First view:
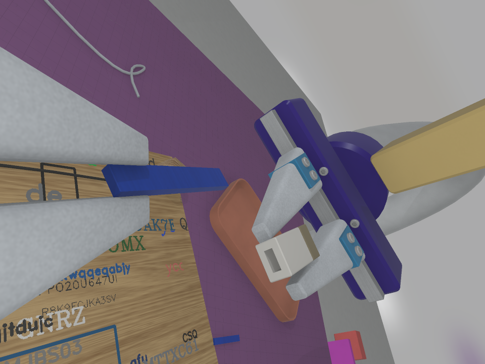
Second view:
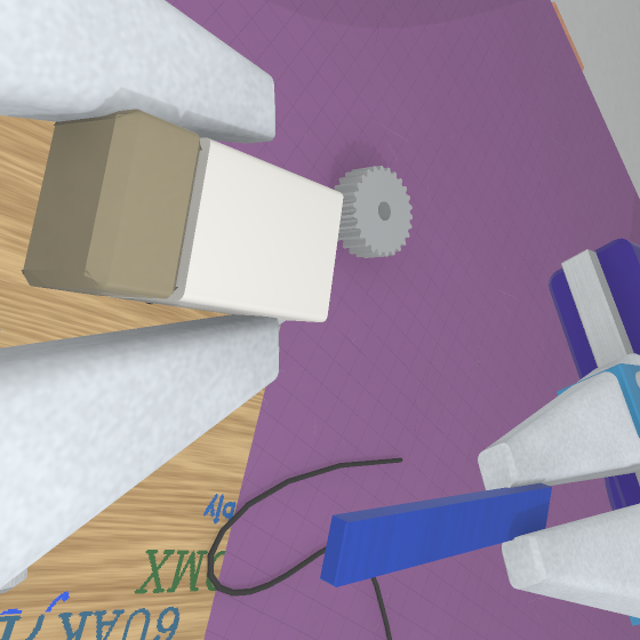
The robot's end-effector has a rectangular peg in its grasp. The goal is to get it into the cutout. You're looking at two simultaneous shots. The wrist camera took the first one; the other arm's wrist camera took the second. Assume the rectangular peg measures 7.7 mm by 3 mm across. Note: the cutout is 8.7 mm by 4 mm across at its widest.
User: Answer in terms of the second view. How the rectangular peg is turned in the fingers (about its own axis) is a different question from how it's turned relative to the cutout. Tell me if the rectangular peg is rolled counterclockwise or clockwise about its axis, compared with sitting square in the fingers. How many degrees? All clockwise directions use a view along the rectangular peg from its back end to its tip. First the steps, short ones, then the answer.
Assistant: Across its tip, its midline runs from [326, 583] to [339, 518]
Square in the fingers, that would run from [338, 584] to [327, 518]
So it's rolled about 32° counterclockwise
Answer: 32° counterclockwise
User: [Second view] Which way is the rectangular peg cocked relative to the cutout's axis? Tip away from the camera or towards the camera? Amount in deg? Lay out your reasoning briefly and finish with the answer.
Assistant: Tip at [332, 551]
30 mm back along its center line: [477, 520]
If it were straight, that would be at [453, 516]
The difference has a component of 25.7 px towards the camera
At about 5.59 px/mm, that's 25.7 / 5.59 = 4.6 mm
Its back end leans asin(4.6 / 30) = 9° that way, so its tip points away from the camera
Answer: 9° away
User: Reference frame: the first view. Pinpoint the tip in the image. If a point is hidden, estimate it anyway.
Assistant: [221, 179]
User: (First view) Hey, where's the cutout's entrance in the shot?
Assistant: [272, 260]
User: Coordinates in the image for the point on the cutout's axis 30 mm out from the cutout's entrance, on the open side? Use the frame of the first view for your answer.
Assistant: [223, 288]
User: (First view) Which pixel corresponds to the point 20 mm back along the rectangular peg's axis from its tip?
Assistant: [188, 179]
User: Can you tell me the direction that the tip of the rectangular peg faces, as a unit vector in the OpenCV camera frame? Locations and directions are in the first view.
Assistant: [0.46, -0.02, 0.89]
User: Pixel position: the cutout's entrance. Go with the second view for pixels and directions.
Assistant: [302, 256]
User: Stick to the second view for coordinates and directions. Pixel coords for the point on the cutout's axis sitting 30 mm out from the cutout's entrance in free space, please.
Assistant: [432, 291]
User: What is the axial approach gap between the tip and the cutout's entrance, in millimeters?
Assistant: 11.3
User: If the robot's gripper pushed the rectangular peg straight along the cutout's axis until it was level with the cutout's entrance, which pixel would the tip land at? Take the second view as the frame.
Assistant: [265, 570]
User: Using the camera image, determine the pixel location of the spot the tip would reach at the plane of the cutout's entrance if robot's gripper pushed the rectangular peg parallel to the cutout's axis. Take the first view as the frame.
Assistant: [239, 177]
